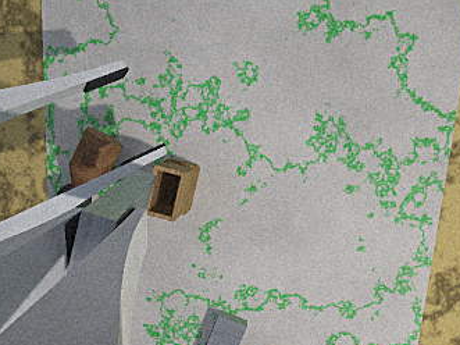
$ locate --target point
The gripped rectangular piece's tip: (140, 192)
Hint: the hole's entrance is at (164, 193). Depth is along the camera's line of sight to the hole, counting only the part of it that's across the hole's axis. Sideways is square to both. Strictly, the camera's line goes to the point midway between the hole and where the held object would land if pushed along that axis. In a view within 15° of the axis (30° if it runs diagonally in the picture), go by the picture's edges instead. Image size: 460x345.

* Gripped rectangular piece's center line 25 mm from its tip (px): (131, 202)
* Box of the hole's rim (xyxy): [148, 170, 180, 216]
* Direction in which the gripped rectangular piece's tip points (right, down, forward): [0.01, -0.28, 0.96]
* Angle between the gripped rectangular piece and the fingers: 0°
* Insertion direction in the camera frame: [0.12, -0.20, 0.97]
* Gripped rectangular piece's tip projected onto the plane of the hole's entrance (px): (154, 185)
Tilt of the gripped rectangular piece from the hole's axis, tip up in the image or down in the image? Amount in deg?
6° up
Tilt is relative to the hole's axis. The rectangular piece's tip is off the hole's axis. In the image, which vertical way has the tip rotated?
Up
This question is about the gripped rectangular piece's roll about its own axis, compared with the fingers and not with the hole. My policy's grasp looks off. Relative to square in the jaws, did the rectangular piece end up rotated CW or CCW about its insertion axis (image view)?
CW
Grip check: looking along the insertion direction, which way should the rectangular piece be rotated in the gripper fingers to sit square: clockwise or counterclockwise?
Counterclockwise
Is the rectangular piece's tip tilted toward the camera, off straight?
No.
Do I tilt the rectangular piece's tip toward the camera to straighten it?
Yes.
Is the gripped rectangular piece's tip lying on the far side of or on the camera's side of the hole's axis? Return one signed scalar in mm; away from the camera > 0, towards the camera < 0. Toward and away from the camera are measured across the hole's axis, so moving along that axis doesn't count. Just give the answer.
3.0
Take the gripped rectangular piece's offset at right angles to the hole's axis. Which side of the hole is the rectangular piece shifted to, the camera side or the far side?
The far side, 3.0 mm.
